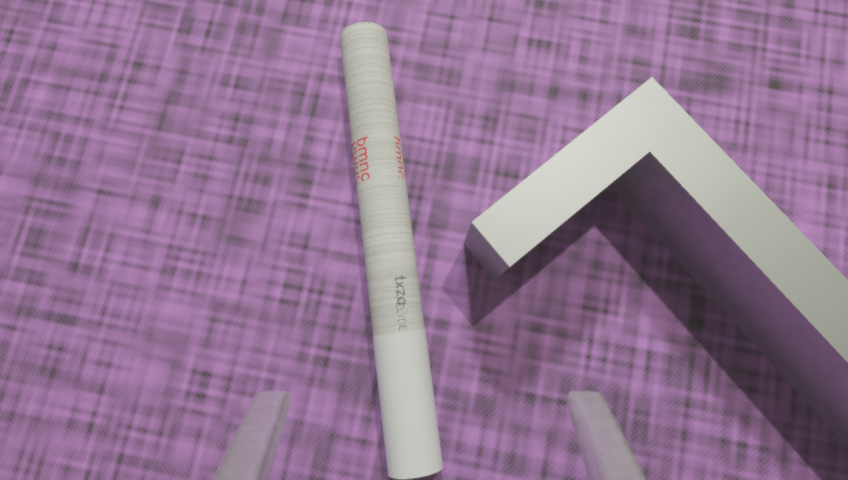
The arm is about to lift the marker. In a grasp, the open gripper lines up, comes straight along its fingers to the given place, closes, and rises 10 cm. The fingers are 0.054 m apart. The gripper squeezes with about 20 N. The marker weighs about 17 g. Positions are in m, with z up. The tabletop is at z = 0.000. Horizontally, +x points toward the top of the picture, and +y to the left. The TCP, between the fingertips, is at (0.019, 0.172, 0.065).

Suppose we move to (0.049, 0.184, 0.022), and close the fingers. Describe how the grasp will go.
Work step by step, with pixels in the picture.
Open fingertips: (288, 271) and (478, 271)
Their height above the table: 0.022 m
Way in: clear.
Between the pads: nothing. They close 0.006 m short of it.
Answer: The fingers miss it, and close on air.

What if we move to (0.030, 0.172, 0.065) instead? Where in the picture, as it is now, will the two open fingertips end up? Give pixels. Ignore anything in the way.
(292, 337) and (564, 337)

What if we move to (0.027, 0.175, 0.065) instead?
(276, 353) and (549, 352)
